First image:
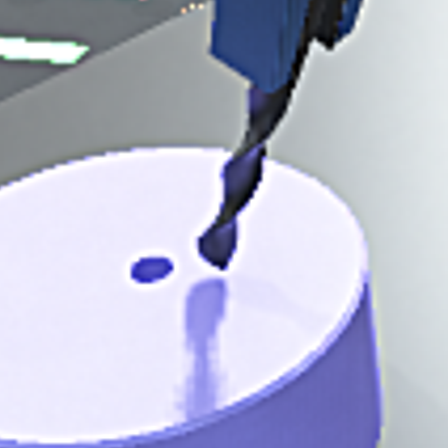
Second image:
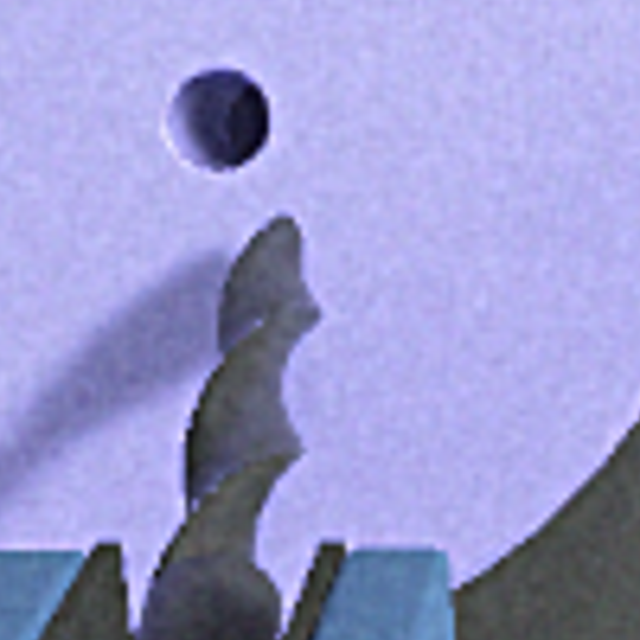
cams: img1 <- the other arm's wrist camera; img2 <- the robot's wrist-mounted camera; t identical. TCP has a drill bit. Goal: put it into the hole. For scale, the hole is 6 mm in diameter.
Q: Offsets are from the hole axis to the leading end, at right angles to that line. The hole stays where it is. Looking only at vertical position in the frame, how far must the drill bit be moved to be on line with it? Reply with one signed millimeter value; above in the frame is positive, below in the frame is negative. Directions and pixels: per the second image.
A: +8.0 mm
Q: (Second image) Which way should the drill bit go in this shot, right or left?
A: It should go left.
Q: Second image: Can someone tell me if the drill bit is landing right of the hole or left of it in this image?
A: It's landing right of it.
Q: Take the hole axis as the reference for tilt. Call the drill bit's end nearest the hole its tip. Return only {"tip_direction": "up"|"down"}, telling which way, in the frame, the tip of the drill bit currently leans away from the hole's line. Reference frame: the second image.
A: {"tip_direction": "up"}
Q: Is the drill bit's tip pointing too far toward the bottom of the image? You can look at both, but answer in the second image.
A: No
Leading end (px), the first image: (211, 257)
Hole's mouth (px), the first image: (151, 269)
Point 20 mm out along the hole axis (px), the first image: (127, 153)
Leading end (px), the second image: (282, 257)
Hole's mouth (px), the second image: (217, 120)
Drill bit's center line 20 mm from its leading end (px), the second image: (247, 436)
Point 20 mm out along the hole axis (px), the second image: (116, 112)
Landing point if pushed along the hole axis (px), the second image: (289, 256)
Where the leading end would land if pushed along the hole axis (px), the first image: (213, 269)
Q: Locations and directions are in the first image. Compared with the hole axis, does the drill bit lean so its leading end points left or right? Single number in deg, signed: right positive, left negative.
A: -20
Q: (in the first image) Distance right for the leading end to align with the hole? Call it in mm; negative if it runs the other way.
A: -8.5
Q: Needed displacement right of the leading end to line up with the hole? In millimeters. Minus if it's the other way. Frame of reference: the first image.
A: -8.5
